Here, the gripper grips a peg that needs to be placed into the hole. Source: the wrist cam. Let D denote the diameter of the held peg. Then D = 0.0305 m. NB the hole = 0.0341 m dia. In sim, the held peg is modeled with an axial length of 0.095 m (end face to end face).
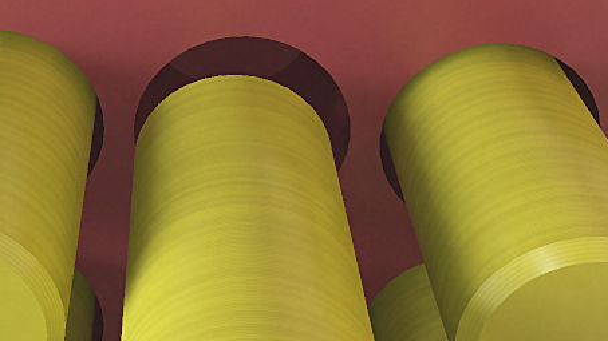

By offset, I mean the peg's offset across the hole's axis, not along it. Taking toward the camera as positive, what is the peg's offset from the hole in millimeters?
-1.8 mm
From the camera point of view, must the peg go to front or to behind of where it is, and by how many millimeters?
To front, 1.8 mm
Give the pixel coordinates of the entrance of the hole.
(241, 133)
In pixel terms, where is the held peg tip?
(232, 155)
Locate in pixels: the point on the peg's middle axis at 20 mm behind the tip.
(238, 231)
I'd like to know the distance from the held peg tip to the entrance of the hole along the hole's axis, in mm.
3.3
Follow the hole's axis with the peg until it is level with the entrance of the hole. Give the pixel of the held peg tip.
(231, 144)
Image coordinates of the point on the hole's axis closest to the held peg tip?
(242, 144)
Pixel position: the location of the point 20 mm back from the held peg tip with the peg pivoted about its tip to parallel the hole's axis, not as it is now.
(238, 231)
